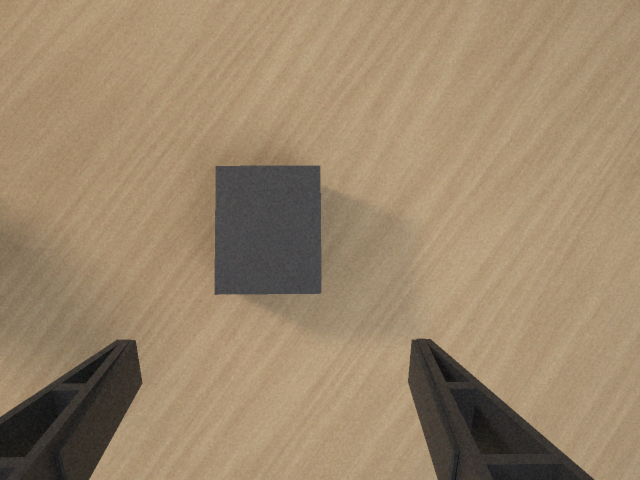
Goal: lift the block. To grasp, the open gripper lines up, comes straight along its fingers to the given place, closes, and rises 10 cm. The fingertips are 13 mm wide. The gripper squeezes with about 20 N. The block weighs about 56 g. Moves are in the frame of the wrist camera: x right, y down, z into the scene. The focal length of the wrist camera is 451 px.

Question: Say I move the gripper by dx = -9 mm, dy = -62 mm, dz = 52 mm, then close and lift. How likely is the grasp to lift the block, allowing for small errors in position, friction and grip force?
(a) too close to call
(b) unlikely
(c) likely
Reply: c

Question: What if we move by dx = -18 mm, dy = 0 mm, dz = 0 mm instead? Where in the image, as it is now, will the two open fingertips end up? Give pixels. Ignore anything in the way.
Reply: (70, 361) and (341, 360)

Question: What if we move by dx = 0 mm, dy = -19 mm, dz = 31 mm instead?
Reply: (177, 277) and (390, 277)

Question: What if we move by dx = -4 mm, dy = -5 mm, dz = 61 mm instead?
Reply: (192, 308) and (370, 308)

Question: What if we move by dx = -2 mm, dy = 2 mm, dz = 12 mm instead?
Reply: (150, 355) and (394, 355)
